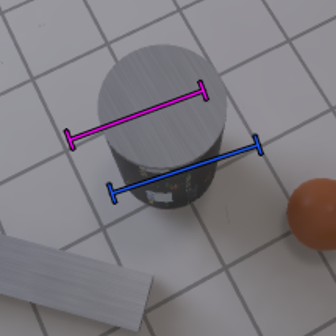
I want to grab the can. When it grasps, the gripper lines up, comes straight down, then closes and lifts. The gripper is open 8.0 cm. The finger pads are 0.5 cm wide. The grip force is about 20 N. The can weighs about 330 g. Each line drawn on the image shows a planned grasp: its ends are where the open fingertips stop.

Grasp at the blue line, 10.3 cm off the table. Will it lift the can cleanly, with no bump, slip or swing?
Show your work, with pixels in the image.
Open fingertips: (111, 193) and (258, 145)
Way in: clear.
The fingers overlap it by 1.9 cm from their tips.
They meet a corner or a slope.
That's too steep for friction to hold.
Answer: No
